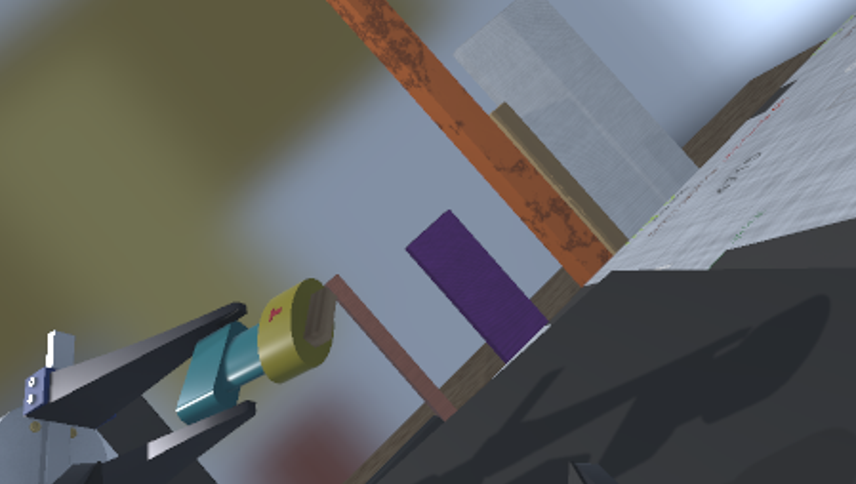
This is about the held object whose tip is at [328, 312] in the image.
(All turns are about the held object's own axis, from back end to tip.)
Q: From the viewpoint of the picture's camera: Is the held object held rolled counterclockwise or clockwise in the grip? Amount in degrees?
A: Clockwise, 21 degrees
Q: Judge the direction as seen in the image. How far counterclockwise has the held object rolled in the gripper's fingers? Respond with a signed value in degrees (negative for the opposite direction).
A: -21
